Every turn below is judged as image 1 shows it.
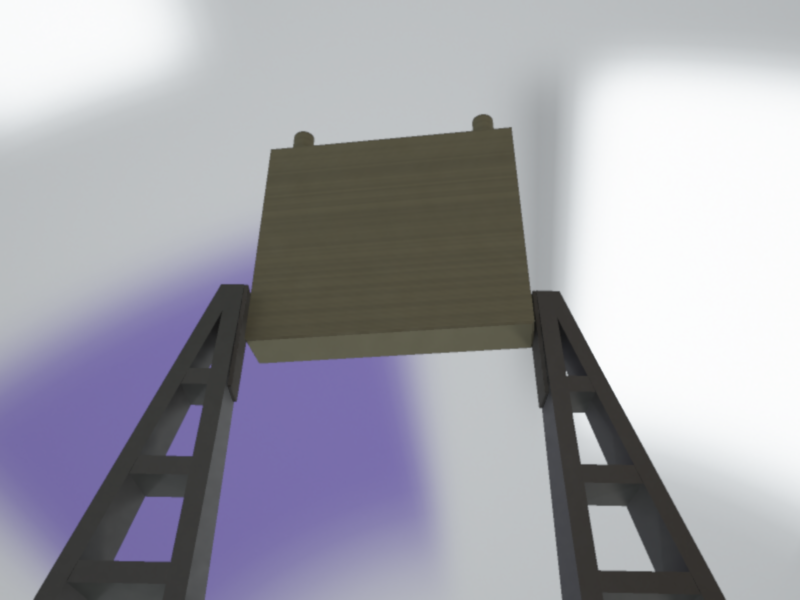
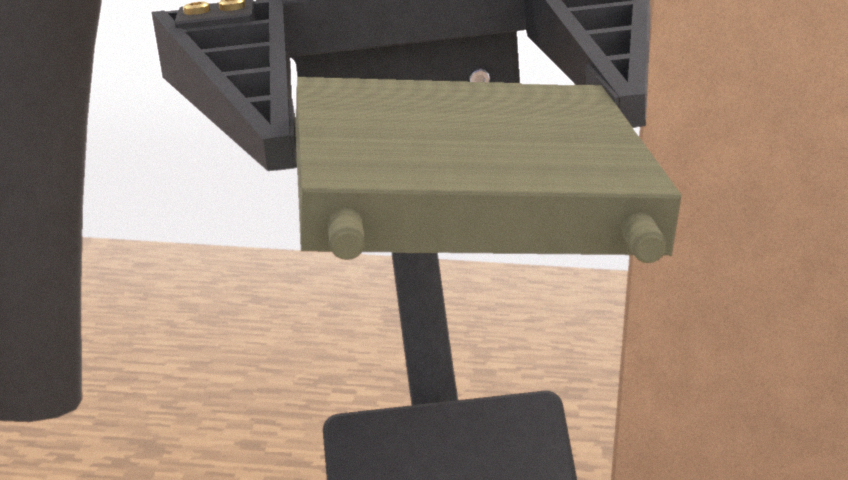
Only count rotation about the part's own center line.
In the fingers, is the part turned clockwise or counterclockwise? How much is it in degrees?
Counterclockwise, 8 deg
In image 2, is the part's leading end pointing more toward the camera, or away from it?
Toward
